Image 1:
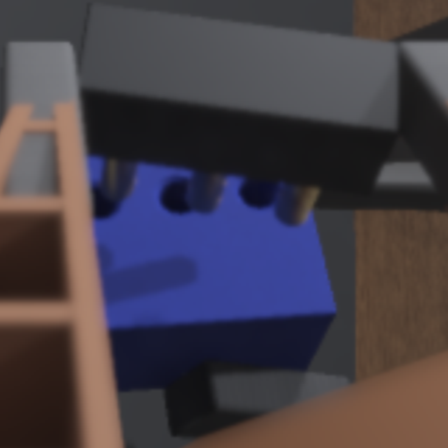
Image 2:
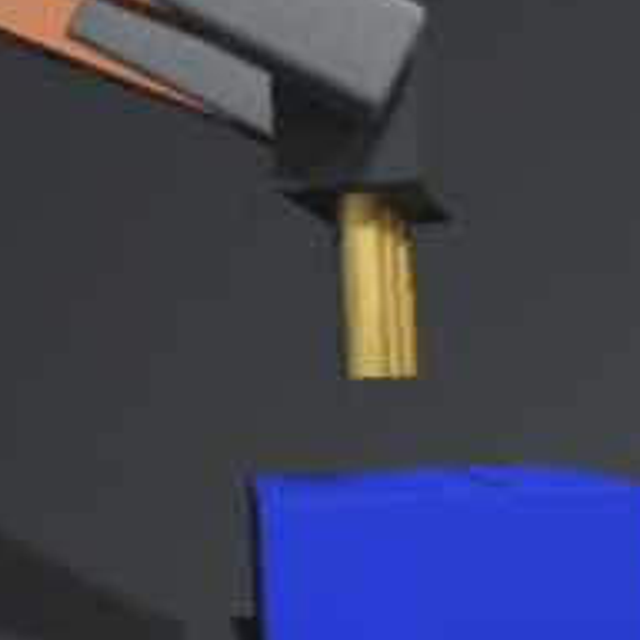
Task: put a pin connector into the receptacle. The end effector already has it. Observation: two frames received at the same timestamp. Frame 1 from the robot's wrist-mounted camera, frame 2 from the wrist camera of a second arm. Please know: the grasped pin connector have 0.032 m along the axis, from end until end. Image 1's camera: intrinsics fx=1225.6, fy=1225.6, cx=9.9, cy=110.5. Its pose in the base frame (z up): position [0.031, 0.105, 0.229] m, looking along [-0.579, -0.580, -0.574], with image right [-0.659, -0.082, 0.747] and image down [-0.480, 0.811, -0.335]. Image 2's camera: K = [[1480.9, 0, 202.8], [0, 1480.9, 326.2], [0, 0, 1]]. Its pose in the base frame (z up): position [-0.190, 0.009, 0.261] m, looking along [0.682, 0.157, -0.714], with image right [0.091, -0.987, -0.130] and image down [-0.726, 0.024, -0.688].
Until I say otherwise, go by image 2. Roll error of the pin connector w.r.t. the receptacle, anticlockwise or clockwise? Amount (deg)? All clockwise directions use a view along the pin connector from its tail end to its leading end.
clockwise, 14°
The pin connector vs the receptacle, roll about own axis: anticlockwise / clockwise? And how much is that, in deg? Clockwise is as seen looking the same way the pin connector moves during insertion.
clockwise, 14°
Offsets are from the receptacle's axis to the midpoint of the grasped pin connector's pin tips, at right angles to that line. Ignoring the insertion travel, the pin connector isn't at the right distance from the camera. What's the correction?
Move it farther from the camera.
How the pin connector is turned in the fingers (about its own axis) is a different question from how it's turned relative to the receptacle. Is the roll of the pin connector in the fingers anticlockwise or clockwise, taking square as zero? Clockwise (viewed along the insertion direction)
clockwise
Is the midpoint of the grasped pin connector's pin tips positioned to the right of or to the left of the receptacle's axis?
left
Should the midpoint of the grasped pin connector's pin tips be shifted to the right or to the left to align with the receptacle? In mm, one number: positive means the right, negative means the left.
7
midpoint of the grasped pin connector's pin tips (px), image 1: [203, 199]
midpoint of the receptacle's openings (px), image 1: [178, 195]
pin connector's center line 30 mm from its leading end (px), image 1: [236, 72]
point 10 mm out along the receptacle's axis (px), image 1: [186, 160]
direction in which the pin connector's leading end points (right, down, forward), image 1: [0.00, 0.56, 0.83]
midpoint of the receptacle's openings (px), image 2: [452, 478]
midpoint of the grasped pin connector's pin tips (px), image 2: [381, 376]
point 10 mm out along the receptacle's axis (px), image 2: [447, 380]
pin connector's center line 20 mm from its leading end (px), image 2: [371, 180]
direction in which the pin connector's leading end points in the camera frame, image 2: [0.05, 1.00, -0.04]
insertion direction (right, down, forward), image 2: [0.04, 1.00, -0.04]
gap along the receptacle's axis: 11 mm
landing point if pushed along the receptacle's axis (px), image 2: [386, 482]
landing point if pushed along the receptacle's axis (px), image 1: [193, 236]
